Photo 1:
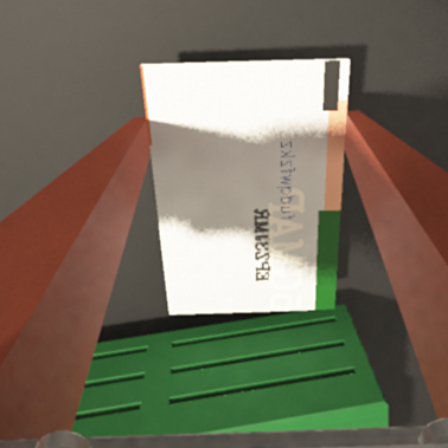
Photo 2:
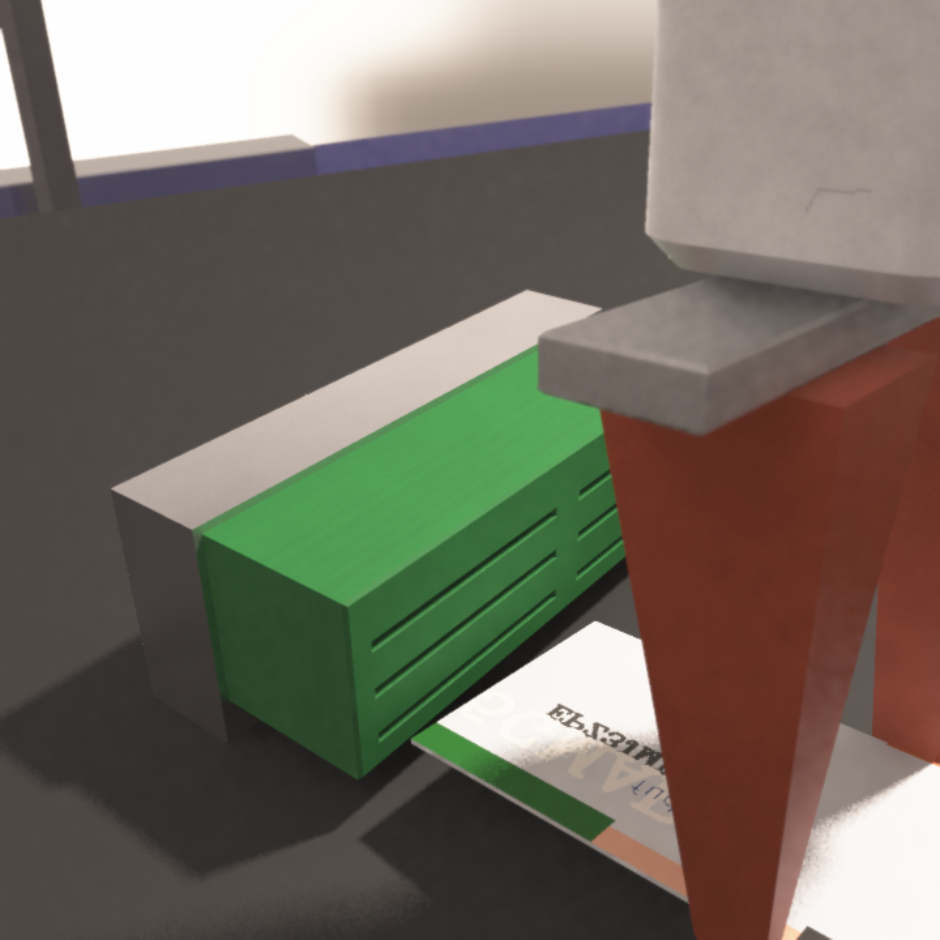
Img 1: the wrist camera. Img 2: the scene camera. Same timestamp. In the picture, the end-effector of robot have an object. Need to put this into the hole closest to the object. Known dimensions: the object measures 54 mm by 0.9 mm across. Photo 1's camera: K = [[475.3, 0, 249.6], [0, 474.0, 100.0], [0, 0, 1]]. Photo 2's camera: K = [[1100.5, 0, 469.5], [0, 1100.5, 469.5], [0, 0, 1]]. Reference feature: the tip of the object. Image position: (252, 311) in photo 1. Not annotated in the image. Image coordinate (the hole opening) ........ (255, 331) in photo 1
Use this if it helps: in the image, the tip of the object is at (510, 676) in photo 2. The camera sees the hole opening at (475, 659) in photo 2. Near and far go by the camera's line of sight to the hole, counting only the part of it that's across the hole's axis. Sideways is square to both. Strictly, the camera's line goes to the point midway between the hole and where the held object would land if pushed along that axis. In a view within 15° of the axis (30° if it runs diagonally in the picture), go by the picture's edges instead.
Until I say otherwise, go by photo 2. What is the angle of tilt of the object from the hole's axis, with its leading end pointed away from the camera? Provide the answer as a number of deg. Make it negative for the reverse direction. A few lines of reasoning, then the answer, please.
If it were straight, the object would be seen about 63° from end-on
It's seen about 57° from end-on
Its rear end leans 63 - 57 = 6° toward the camera, so its leading end points away from the camera
Final answer: 6

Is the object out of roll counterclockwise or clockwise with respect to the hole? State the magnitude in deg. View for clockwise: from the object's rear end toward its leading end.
Clockwise, 6 deg
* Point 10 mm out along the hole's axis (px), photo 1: (252, 307)
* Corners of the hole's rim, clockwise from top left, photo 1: (174, 342), (333, 316), (335, 321), (173, 346)
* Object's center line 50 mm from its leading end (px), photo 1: (248, 180)
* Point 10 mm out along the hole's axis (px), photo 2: (516, 679)
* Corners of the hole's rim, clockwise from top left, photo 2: (381, 731), (554, 590), (554, 598), (381, 739)
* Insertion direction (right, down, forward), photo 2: [-0.78, -0.29, 0.55]
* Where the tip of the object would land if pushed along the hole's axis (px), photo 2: (475, 659)
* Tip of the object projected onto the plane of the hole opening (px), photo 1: (254, 331)

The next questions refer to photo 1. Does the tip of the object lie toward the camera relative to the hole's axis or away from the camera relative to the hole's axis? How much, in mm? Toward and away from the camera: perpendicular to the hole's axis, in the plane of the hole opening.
Away, 0.2 mm

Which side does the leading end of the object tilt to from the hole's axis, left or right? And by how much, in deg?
Left, 4 deg

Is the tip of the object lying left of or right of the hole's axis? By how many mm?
Left, 0.2 mm
